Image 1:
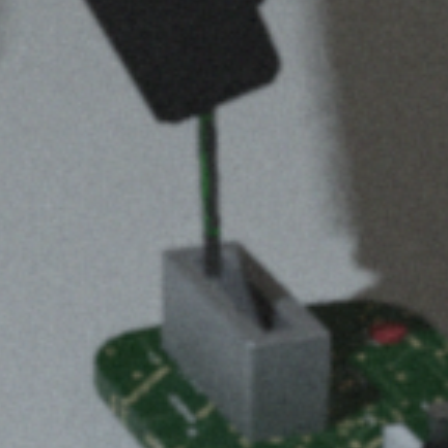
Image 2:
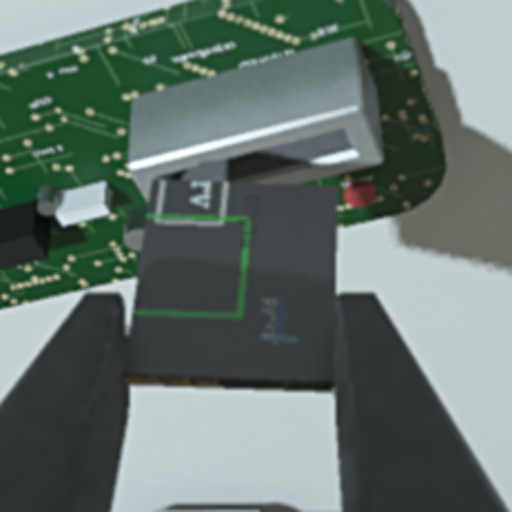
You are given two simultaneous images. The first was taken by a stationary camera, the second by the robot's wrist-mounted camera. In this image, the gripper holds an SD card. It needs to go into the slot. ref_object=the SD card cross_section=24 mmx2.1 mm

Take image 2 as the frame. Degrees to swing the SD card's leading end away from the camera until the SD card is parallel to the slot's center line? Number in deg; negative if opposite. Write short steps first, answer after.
Leading end at (245, 187)
30 mm back along its center line: (229, 371)
If it were straight, that would be at (247, 377)
The difference has a component of 6.3 px closer to the camera
At about 5.1 px/mm, that's 6.3 / 5.1 = 1.2 mm
Its rear end leans asin(1.2 / 30) = 2° that way, so its leading end points farther from the camera
Final answer: -2
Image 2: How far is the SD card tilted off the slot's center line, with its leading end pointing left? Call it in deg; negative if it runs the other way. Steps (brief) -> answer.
Leading end at (245, 187)
30 mm back along its center line: (229, 371)
If it were straight, that would be at (247, 377)
The difference has a component of 17.9 px left
At about 8.74 px/mm, that's 17.9 / 8.74 = 2.0 mm
Its rear end leans asin(2.0 / 30) = 4° that way, so its leading end points right
Final answer: -4
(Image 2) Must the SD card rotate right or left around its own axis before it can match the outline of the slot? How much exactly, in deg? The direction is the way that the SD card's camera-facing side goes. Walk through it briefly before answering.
Across its leading end, its midline runs from (152, 184) to (338, 190)
Matched to the slot, that would run from (159, 205) to (334, 168)
So it's rolled about 19° right
Final answer: left, 19 degrees
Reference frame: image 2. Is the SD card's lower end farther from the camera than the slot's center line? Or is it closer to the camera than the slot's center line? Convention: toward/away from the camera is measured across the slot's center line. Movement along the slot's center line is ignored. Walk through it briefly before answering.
Image 2: leading end at (245, 187), slot at (255, 166)
Image 1: leading end at (210, 236), slot at (244, 290)
Let g be the gap along the axis, d the offset away from image 2's camera, and s the offset to the right in image 2
s ≈ -1.4 mm
In image 2 it looks 2.8 mm out along the axis: 0.71 g + 0.7 d = 2.8
In image 1 it looks -4.4 mm across the axis (right is positive): 1.0 d - 0.04 s = -4.4
Solving: g = 8.3 mm, d = -4.5 mm
Final answer: closer
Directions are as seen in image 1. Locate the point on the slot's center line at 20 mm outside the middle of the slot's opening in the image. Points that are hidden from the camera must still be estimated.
(245, 147)
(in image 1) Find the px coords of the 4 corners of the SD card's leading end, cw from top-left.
(199, 196), (215, 195), (222, 278), (205, 278)
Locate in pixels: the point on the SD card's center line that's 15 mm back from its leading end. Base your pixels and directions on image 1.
(206, 131)
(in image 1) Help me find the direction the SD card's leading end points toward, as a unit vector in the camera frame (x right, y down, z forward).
[0.03, 0.89, 0.45]
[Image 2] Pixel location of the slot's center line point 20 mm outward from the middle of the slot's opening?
(257, 280)
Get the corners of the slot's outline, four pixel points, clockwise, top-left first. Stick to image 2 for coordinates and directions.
(159, 178), (344, 131), (353, 153), (171, 199)
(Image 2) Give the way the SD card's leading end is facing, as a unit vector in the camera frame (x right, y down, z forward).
[0.04, -0.74, 0.67]
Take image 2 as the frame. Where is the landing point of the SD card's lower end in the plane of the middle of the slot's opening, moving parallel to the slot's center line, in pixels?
(245, 142)
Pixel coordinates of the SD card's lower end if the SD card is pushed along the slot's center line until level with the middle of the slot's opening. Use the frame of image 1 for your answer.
(210, 294)
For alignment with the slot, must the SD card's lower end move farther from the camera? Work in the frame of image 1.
yes
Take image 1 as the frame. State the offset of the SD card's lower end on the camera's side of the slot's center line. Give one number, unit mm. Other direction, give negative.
1.5
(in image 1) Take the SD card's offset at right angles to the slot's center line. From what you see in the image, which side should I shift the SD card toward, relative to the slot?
The right
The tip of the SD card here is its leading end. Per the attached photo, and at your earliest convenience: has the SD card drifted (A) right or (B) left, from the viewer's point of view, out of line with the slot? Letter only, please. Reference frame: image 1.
B
